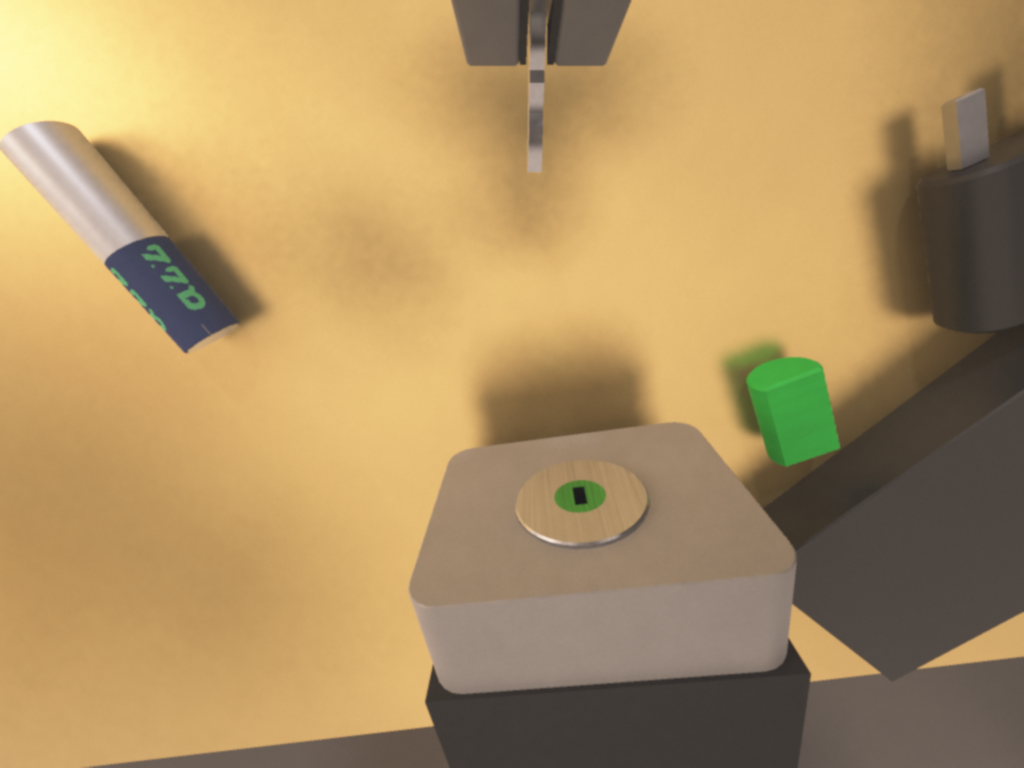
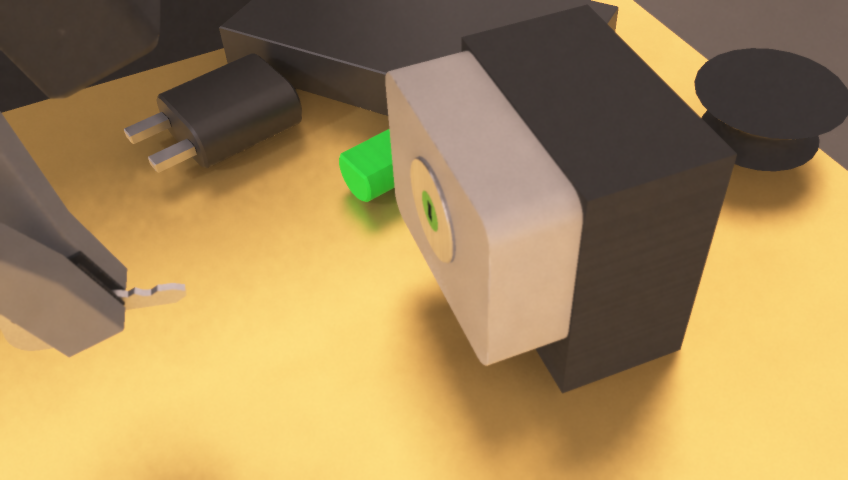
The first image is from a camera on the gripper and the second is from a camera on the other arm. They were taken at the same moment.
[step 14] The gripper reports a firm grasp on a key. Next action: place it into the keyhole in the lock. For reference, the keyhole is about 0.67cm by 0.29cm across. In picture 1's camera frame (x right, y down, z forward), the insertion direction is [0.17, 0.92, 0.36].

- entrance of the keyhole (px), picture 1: (579, 495)
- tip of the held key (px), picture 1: (534, 172)
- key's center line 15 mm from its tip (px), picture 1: (536, 68)
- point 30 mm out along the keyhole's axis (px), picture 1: (564, 378)
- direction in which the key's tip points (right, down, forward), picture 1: [0.00, 0.91, 0.42]
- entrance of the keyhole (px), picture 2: (429, 211)
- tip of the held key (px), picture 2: (185, 289)
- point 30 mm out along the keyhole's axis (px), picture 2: (328, 242)
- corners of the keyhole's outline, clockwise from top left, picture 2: (427, 199), (431, 205), (432, 222), (428, 216)
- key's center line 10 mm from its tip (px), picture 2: (146, 295)
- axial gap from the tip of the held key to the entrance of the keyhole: 69.6 mm
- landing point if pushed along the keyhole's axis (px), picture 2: (430, 214)
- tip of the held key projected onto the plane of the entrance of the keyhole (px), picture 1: (577, 493)
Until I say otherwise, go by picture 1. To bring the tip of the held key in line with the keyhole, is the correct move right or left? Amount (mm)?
right, 0.6 mm
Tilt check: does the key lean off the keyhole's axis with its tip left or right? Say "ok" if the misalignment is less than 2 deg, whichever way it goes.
left
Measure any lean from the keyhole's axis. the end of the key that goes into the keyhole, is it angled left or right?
left
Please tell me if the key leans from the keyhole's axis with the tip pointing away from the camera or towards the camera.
away
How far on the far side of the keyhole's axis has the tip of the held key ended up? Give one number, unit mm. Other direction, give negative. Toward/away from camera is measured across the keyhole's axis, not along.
+0.9
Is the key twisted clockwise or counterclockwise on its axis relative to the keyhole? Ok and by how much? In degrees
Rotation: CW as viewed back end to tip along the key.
counterclockwise, 2 deg
